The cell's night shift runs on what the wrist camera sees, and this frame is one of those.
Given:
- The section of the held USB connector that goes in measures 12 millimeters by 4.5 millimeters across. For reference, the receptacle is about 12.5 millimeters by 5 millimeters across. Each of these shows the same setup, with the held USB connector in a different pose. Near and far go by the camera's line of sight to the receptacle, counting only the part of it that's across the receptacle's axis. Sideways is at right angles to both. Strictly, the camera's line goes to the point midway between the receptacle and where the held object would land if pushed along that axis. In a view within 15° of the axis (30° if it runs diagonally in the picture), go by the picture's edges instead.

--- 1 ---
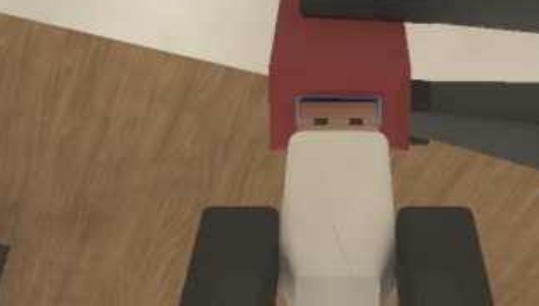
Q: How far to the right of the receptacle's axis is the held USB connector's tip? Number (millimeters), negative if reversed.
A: 0.0
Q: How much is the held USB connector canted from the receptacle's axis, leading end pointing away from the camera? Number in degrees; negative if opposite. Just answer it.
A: 0
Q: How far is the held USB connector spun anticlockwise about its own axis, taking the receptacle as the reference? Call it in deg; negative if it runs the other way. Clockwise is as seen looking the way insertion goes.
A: 0
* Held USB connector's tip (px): (338, 114)
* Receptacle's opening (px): (338, 112)
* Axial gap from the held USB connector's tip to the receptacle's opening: 0.8 mm

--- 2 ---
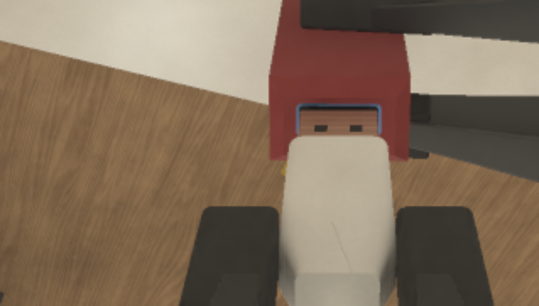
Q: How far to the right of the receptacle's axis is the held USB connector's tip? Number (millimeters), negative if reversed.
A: 0.0
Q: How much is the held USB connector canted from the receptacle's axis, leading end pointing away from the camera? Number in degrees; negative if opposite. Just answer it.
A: 0
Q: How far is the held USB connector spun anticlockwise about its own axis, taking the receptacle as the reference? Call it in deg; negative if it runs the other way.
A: 0
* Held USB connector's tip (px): (338, 122)
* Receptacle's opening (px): (338, 120)
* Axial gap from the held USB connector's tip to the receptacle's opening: 0.8 mm

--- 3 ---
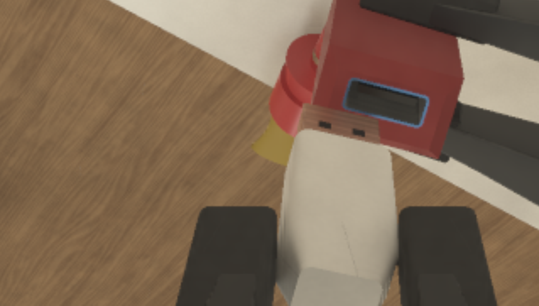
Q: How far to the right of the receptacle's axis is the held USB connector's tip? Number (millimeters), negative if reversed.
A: -7.3
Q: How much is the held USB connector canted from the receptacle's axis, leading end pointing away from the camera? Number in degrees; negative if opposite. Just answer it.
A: 0
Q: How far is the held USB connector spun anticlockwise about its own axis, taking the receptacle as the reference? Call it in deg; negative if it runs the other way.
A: 0
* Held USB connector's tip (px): (338, 122)
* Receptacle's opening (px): (385, 102)
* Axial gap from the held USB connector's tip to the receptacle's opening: 3.6 mm

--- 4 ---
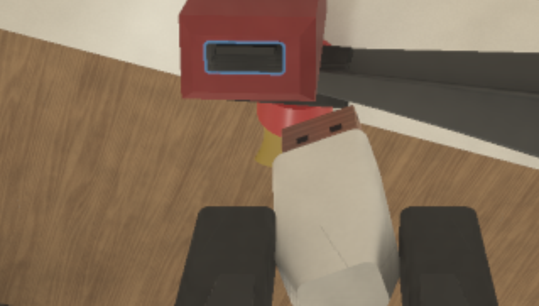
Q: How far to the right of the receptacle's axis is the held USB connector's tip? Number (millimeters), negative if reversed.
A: 14.2
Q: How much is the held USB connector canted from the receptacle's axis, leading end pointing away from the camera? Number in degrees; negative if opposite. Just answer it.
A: 1
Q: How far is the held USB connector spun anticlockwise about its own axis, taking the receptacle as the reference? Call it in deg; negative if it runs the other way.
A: 18
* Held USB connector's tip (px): (321, 128)
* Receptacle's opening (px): (244, 57)
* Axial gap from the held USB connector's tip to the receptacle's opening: 7.7 mm

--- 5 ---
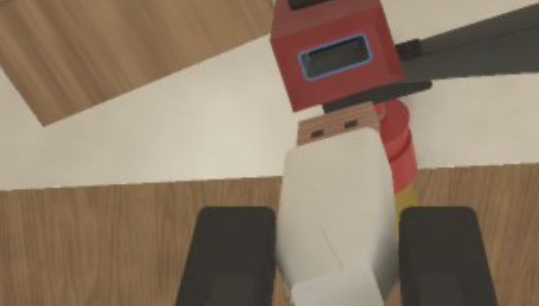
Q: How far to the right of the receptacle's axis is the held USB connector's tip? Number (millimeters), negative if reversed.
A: -0.6
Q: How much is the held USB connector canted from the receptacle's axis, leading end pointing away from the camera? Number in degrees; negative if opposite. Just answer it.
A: -9
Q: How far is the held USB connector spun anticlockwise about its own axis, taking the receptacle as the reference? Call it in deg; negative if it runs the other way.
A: 0
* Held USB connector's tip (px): (338, 122)
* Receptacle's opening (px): (335, 56)
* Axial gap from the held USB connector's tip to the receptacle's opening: 29.4 mm

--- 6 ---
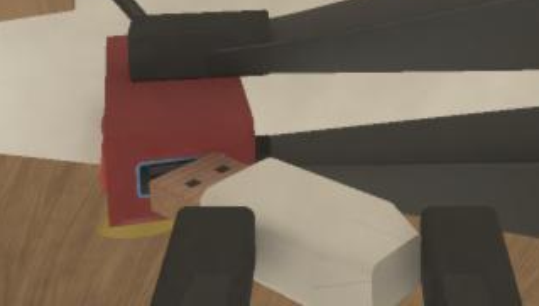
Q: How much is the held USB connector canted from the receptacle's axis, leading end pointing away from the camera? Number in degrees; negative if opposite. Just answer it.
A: 2
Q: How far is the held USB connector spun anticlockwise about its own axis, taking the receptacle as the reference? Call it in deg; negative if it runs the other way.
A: 0
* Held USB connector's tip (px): (183, 179)
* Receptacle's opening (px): (182, 175)
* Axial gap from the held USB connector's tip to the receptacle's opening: 4.5 mm

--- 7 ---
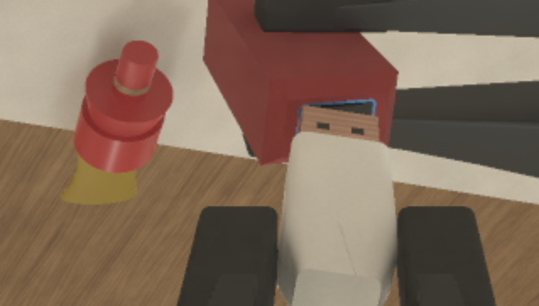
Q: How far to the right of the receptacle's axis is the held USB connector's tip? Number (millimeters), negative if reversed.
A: -0.3
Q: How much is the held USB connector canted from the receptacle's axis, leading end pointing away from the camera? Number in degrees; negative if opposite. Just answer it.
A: 12
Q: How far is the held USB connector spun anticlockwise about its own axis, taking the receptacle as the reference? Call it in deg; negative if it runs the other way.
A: -3
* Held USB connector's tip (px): (338, 122)
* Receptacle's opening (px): (336, 117)
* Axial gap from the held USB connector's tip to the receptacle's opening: 3.7 mm
